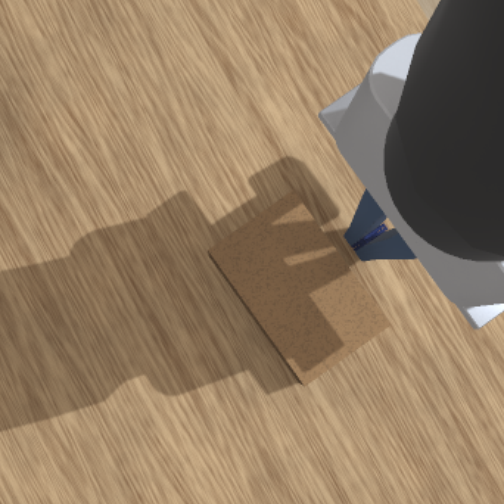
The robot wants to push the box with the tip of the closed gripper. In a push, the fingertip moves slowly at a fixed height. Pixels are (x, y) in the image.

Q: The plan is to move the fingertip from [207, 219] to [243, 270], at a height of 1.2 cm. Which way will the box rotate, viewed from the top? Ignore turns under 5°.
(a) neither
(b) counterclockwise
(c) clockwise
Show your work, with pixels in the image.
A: In the image, it goes mostly down.
The center of mass is at [296, 289].
The push's line passes left of the center of mass.
Pushing down, left of the center of mass, turns it counterclockwise.
Answer: b
